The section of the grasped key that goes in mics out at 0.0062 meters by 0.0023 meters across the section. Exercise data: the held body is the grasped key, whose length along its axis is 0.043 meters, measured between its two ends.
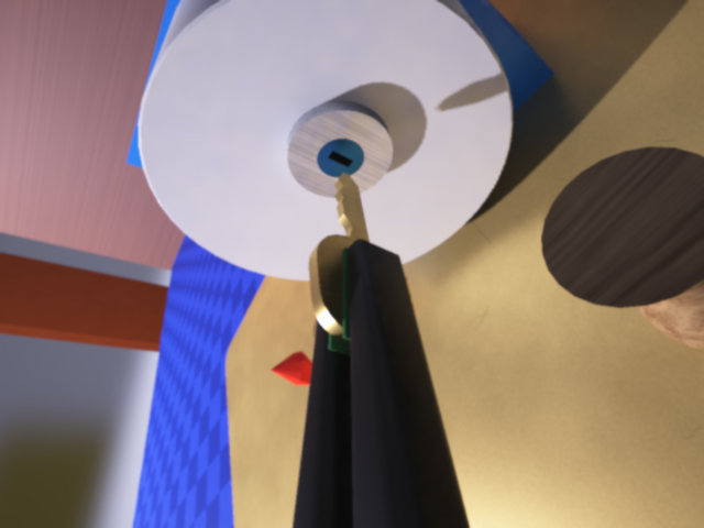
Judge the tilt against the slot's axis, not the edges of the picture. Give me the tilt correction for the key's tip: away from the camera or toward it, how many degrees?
Away from the camera, 2°
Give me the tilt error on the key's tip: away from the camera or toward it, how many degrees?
Toward the camera, 2°
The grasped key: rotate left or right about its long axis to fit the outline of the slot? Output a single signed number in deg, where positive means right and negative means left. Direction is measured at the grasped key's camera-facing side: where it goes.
2
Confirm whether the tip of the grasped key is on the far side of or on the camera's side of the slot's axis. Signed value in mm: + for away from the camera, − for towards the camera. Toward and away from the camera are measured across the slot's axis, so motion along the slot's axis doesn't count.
0.0
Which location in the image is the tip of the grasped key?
(343, 177)
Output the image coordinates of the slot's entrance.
(340, 159)
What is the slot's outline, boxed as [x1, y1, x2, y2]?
[327, 150, 353, 167]
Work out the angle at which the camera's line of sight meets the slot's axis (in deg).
38
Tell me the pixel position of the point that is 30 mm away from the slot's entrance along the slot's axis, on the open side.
(355, 251)
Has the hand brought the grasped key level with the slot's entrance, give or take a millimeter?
no
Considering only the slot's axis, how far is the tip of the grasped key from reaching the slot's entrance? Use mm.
6.8 mm
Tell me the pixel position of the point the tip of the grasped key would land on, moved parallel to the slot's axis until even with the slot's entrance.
(340, 159)
